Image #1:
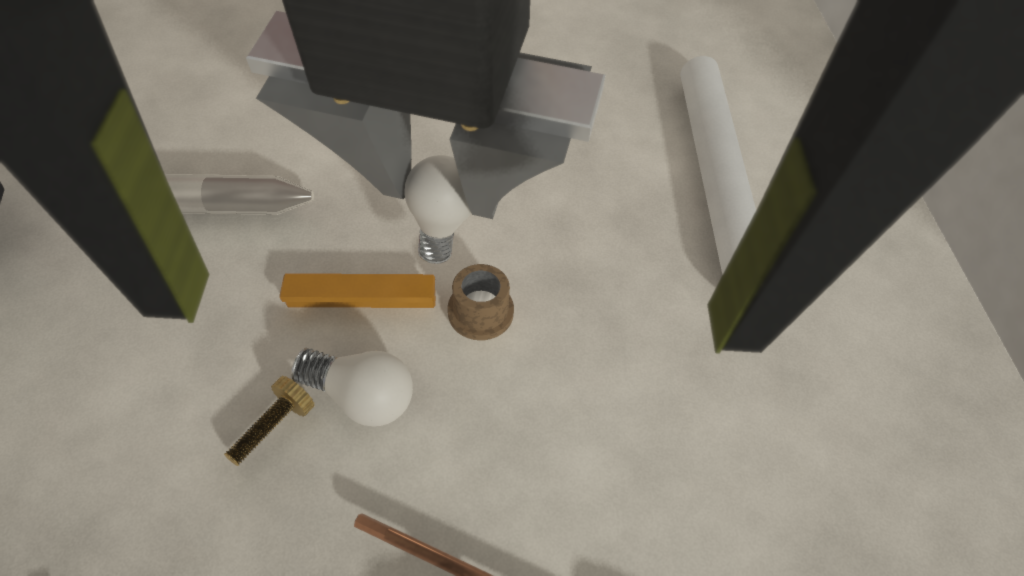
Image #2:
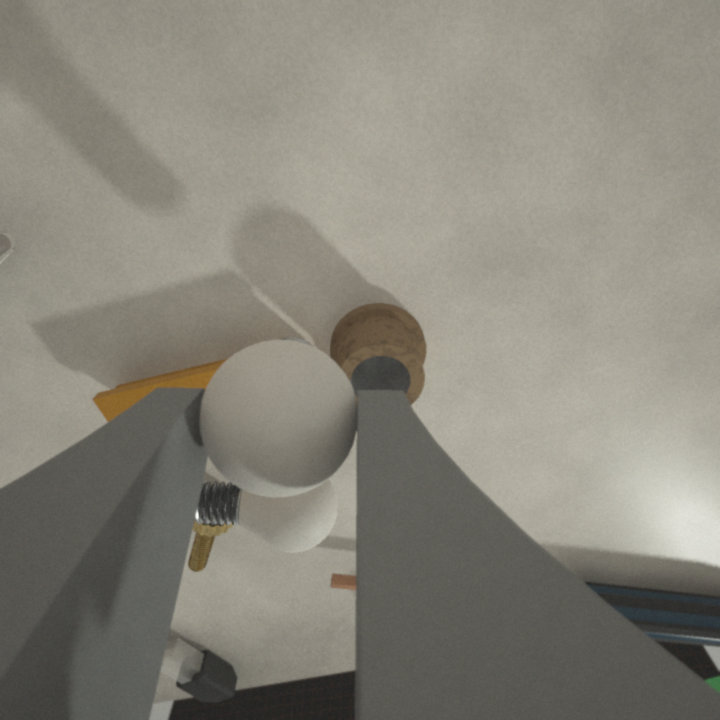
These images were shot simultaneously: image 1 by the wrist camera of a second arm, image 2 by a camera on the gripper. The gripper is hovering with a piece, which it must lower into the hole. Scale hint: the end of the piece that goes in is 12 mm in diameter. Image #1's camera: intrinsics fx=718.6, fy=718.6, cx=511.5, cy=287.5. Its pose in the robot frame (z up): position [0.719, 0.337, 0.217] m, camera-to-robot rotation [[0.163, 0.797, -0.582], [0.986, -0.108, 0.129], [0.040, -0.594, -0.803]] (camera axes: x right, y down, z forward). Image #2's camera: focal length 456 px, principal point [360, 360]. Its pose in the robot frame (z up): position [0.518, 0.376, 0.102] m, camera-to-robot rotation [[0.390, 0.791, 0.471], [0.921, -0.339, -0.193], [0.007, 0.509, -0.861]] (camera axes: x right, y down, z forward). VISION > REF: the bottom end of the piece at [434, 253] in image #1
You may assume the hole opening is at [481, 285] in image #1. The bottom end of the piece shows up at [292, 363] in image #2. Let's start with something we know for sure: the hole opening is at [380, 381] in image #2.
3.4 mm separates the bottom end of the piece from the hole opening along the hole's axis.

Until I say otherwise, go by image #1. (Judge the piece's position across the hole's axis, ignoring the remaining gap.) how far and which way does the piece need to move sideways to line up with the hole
16 mm right

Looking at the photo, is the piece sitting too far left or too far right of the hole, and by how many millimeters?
Too far left, 16 mm

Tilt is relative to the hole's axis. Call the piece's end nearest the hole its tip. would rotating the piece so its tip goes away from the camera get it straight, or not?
yes

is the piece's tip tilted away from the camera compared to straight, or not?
no

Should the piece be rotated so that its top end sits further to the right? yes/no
no

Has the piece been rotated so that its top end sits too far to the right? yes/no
yes

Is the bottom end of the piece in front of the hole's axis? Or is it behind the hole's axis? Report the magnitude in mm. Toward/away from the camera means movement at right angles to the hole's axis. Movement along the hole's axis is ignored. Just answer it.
behind, 12 mm

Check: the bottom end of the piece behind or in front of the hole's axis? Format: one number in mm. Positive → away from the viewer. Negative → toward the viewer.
12
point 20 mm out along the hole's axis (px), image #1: [481, 249]
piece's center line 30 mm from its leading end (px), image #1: [442, 182]
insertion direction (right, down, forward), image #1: [-0.04, 0.59, 0.80]
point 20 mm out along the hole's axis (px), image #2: [385, 440]
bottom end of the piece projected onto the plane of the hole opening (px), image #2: [294, 355]
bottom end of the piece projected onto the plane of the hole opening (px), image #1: [434, 259]
